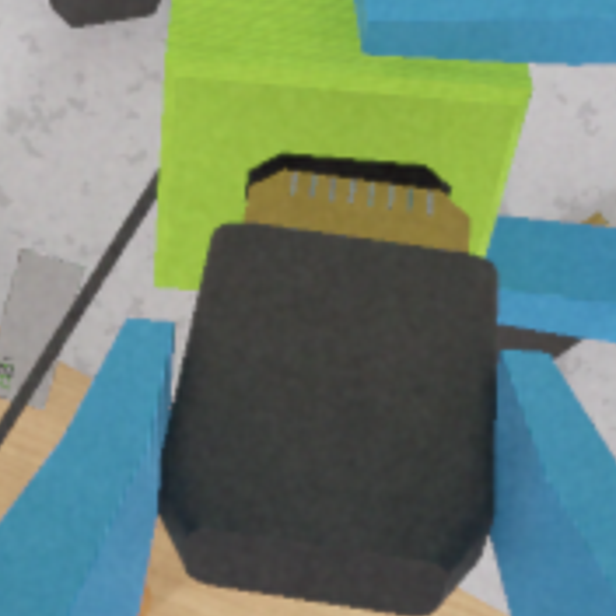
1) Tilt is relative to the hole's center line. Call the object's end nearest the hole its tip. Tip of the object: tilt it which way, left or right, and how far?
7° to the left
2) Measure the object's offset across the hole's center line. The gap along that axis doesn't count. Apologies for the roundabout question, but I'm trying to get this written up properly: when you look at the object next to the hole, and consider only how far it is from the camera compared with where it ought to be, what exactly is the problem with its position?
It's too close to the camera
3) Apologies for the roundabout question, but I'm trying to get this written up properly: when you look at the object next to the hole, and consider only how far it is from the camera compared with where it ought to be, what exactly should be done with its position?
Move it farther from the camera
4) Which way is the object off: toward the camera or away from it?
Toward the camera, 6.5 mm.
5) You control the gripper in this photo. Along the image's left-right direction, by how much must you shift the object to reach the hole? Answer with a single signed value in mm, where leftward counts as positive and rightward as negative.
+1.0 mm
